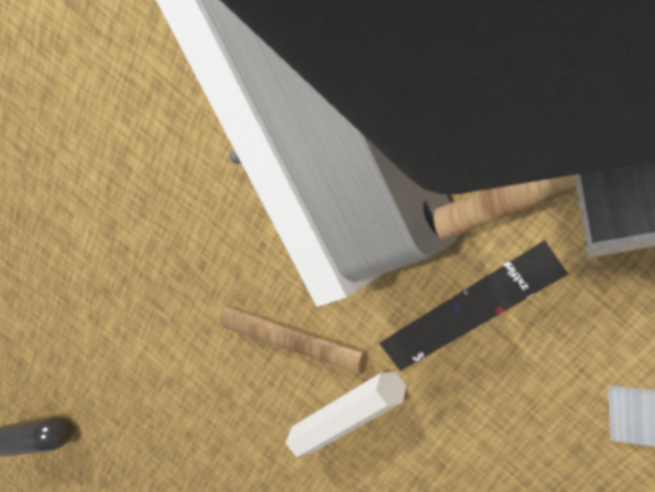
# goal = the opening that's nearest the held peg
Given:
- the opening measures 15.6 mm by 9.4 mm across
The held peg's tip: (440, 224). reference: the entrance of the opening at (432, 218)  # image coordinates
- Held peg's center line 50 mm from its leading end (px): (546, 183)

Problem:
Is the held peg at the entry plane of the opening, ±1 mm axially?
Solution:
No
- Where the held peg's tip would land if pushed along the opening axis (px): (428, 228)

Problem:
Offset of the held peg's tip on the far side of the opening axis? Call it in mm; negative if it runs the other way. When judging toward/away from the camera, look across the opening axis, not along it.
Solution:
-5.1

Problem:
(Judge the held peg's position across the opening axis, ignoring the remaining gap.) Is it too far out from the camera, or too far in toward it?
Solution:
Too far in toward the camera, 5.1 mm.
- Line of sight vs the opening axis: 54.3 deg

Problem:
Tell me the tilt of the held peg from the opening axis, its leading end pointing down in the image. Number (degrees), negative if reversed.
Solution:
1.5

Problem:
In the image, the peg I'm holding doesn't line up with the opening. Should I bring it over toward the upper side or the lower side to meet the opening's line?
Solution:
upper

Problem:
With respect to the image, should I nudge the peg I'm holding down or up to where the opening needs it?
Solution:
up
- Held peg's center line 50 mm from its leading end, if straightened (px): (548, 186)

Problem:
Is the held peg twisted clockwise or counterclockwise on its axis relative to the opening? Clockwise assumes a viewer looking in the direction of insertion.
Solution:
Clockwise

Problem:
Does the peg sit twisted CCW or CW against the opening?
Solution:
It sits twisted 28.0° CW.
